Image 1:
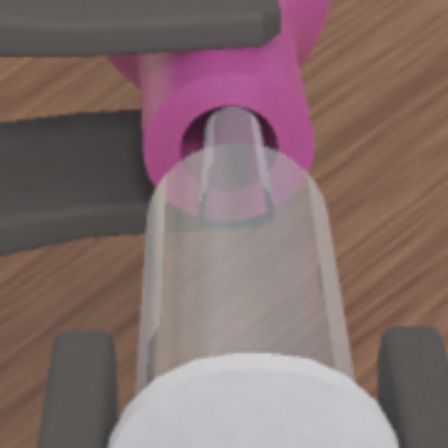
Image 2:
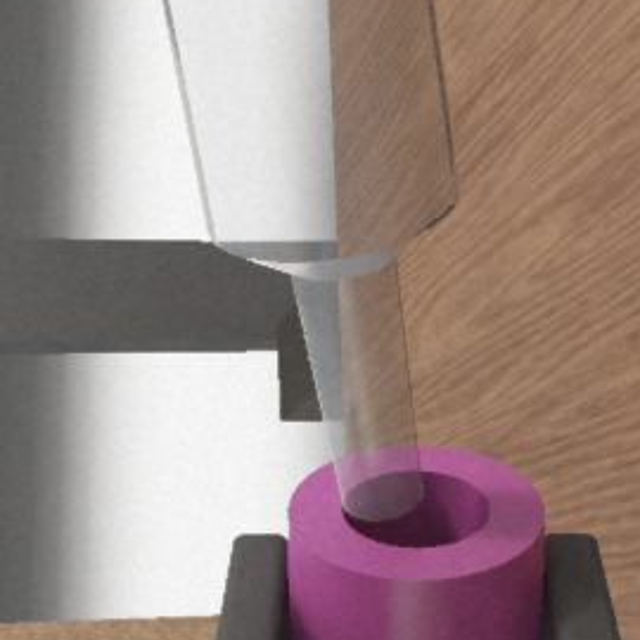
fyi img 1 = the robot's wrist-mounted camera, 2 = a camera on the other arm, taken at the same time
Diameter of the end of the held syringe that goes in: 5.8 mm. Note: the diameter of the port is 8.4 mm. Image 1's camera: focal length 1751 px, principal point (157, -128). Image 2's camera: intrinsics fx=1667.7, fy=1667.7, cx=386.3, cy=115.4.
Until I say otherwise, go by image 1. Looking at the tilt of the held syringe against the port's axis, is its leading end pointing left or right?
Right
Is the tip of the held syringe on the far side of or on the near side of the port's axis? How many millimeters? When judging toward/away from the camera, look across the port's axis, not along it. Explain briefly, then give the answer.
Image 1: leading end at (232, 132), port at (229, 148)
Image 2: leading end at (383, 497), port at (416, 507)
Let g be the gap along the axis, d the offset away from image 1's camera, and s the offset to the right in image 1
s ≈ 0.5 mm
In image 1 it looks -1.3 mm out along the axis: 0.53 g + 0.85 d = -1.3
In image 2 it looks 0.6 mm out along the axis: 0.86 g + 0.07 d + 0.5 s = 0.6
Solving: g = 0.6 mm, d = -1.9 mm
So: 1.9 mm to the near side
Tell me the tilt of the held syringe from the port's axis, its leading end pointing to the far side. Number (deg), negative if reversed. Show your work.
Leading end at (232, 132)
30 mm back along its center line: (241, 304)
If it were straight, that would be at (264, 358)
The difference has a component of 53.1 px to the near side
At about 11.97 px/mm, that's 53.1 / 11.97 = 4.4 mm
Its rear end leans asin(4.4 / 30) = 8° that way, so its leading end points to the far side
So: 8
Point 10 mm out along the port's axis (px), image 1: (237, 214)
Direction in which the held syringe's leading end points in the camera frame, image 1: [0.02, -0.25, 0.97]
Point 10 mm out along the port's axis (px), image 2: (417, 346)
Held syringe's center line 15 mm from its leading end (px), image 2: (342, 259)
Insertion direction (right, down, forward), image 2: [0.00, 0.96, 0.30]
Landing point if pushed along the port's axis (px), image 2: (383, 505)
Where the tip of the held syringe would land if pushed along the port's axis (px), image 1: (232, 129)
